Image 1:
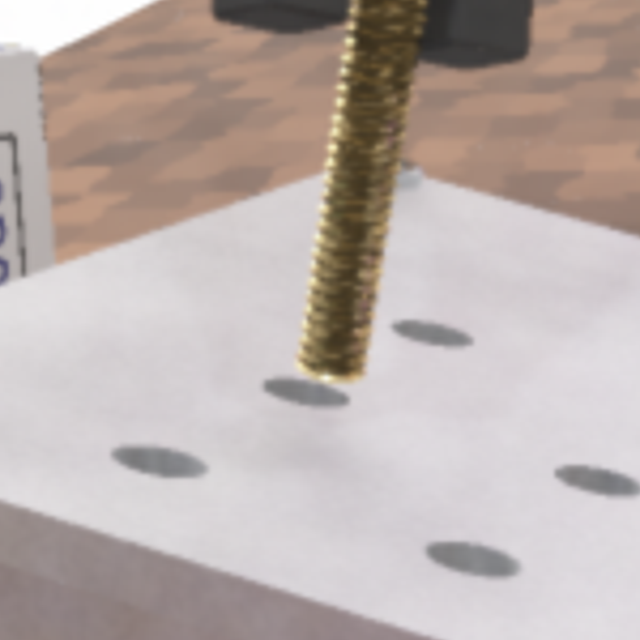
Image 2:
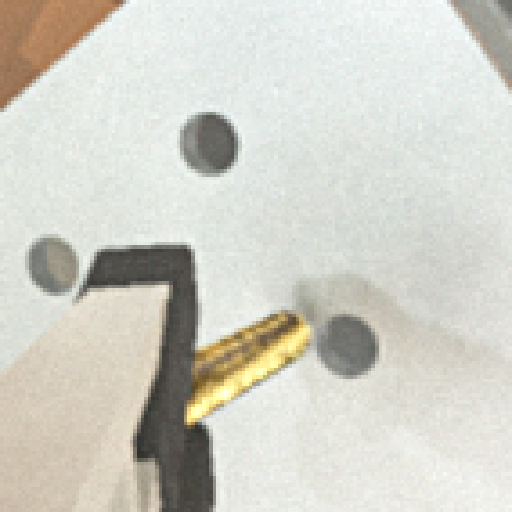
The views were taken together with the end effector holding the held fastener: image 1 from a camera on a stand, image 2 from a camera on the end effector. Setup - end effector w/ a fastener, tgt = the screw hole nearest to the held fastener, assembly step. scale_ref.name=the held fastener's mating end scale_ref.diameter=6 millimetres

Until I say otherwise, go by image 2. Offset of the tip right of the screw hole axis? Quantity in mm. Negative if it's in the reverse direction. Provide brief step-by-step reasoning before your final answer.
Tip at (287, 335), screw hole at (346, 346)
Gap along the axis ≈ 3.7 mm
Pushed straight in, it lands at (298, 327)
Its miss has a component of 48.9 px left
Scale that way ≈ 8.47 px/mm
Offset = 48.9 / 8.47 = 5.8 mm
Answer: -5.8
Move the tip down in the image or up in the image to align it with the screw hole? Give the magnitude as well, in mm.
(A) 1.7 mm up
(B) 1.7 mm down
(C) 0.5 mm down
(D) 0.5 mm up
B
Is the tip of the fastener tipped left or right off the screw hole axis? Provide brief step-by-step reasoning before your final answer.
Tip at (287, 335)
20 mm back along its center line: (207, 379)
If it were straight, that would be at (215, 390)
The difference has a component of 7.8 px left
At about 9.76 px/mm, that's 7.8 / 9.76 = 0.8 mm
Its tail end leans asin(0.8 / 20) = 2° that way, so its tip points right
Answer: Right
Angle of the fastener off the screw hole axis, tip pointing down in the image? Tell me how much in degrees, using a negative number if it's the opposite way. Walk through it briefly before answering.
Tip at (287, 335)
20 mm back along its center line: (207, 379)
If it were straight, that would be at (215, 390)
The difference has a component of 10.4 px up in the image
At about 10.07 px/mm, that's 10.4 / 10.07 = 1.0 mm
Its tail end leans asin(1.0 / 20) = 3° that way, so its tip points down in the image
Answer: 3
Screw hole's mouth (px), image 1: (306, 392)
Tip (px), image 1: (330, 371)
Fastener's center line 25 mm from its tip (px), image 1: (379, 66)
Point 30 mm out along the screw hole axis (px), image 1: (372, 29)
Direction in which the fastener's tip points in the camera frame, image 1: [-0.15, 0.87, 0.46]
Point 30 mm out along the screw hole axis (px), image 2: (247, 437)
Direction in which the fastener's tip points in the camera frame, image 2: [0.38, -0.14, 0.91]
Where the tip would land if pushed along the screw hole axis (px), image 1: (322, 416)
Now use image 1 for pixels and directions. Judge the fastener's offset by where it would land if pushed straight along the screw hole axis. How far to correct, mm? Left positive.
1.6 mm
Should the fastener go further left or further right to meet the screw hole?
left
